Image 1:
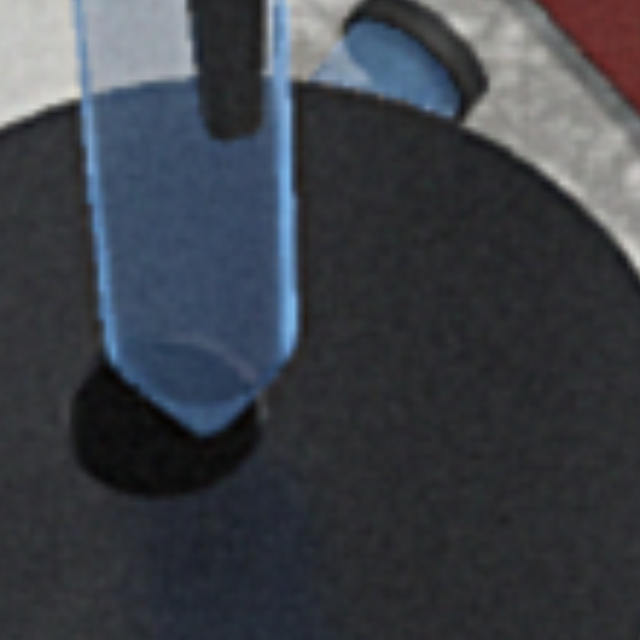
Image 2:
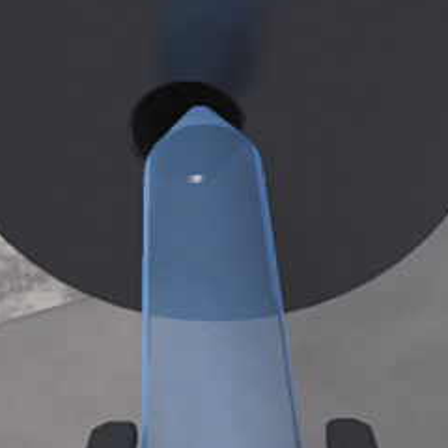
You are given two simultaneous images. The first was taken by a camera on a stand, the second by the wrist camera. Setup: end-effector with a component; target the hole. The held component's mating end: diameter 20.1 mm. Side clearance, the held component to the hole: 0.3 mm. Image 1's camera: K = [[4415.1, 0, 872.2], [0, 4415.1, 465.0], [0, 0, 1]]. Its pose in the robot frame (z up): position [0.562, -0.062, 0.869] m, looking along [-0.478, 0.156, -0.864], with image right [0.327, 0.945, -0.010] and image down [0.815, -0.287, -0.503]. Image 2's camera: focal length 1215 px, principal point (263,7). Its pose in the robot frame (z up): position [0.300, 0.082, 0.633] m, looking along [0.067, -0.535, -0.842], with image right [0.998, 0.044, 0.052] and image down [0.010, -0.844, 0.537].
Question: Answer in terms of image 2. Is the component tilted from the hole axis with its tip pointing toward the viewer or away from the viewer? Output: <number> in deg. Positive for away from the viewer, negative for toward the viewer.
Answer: 0

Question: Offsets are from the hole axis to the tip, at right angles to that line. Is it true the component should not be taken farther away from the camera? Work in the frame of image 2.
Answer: No

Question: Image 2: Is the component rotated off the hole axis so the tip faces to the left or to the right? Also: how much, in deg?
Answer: 3 degrees left

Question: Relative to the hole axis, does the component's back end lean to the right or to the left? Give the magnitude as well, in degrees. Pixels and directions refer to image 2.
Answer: 3 degrees right

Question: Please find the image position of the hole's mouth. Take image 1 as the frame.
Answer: (163,414)

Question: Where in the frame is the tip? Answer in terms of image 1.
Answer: (205,413)

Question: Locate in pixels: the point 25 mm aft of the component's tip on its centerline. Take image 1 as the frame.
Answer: (197,288)

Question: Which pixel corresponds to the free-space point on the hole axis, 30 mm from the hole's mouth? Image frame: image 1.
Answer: (147,250)

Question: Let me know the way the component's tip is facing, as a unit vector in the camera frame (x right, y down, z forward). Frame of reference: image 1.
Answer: [-0.10, 0.51, 0.86]

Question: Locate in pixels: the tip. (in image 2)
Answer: (200,117)

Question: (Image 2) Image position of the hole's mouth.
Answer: (187,132)

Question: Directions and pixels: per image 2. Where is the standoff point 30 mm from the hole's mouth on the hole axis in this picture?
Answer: (182,231)

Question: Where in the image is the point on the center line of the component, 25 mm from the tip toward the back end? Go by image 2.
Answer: (205,198)

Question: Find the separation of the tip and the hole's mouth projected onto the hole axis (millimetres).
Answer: 2

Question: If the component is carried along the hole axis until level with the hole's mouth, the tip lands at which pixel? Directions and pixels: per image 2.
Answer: (200,112)

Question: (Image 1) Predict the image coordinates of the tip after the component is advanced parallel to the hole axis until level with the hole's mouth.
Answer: (206,421)

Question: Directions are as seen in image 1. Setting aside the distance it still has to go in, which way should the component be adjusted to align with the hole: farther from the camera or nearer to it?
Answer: Farther
